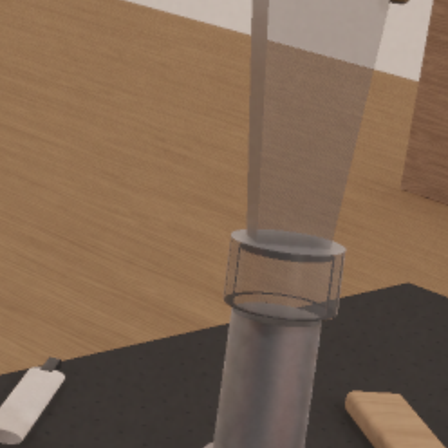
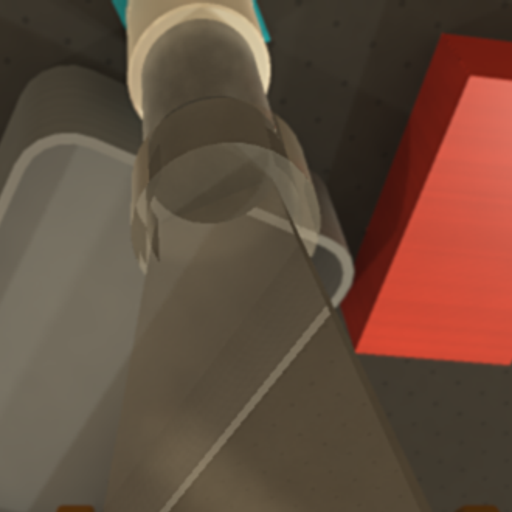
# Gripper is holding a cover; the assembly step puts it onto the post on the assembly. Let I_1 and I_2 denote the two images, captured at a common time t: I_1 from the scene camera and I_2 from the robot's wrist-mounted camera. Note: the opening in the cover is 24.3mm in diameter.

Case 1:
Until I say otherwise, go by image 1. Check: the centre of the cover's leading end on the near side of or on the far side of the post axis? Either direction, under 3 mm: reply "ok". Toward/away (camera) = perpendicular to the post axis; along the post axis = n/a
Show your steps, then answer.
Image 1: leading end at [279, 306], post at [276, 314]
Image 2: leading end at [217, 182], post at [212, 162]
Let g be the gap along the axis, d the offset away from image 1's camera, and s the offset to the right in image 1
s ≈ 0.5 mm
In image 1 it looks 2.2 mm out along the axis: 0.97 g + 0.23 d = 2.2
In image 2 it looks 3.2 mm out along the axis: 0.44 g - 0.9 d + 0.05 s = 3.2
Solving: g = 2.8 mm, d = -2.2 mm
Answer: ok
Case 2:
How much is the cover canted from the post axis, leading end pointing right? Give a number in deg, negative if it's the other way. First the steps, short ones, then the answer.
Leading end at [279, 306]
50 mm back along its center line: [305, 110]
If it were straight, that would be at [306, 110]
The difference has a component of 1.6 px left
At about 4.01 px/mm, that's 1.6 / 4.01 = 0.4 mm
Its rear end leans asin(0.4 / 50) = 0° that way
Answer: 0
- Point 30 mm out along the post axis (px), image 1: [292, 198]
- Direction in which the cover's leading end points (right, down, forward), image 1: [-0.12, 0.99, 0.07]
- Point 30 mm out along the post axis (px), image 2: [227, 256]
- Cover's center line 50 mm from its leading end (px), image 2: [244, 365]
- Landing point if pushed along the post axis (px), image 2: [216, 174]
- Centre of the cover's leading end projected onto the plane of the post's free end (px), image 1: [278, 316]
